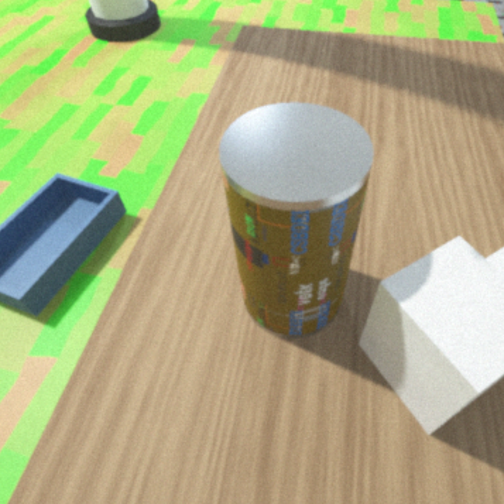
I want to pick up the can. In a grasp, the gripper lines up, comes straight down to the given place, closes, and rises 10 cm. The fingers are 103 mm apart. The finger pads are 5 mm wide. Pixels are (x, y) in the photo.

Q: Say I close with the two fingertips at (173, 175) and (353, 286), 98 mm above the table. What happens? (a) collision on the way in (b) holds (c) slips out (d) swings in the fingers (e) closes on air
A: c
